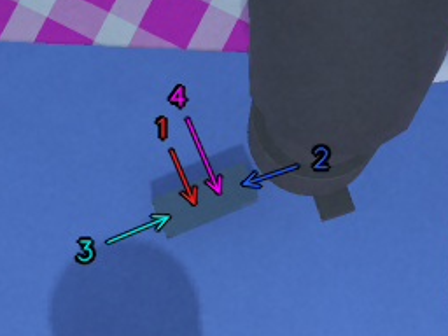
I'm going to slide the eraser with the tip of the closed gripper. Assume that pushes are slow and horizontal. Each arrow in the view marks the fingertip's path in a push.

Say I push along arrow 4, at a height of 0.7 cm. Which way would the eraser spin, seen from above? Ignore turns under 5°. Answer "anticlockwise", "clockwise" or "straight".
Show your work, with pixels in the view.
The push goes from [187, 119] to [218, 192].
In the view, it goes mostly down.
The center of mass is at [204, 200].
The push's line passes right of the center of mass.
Pushing down, right of the center of mass, turns it clockwise.
Answer: clockwise
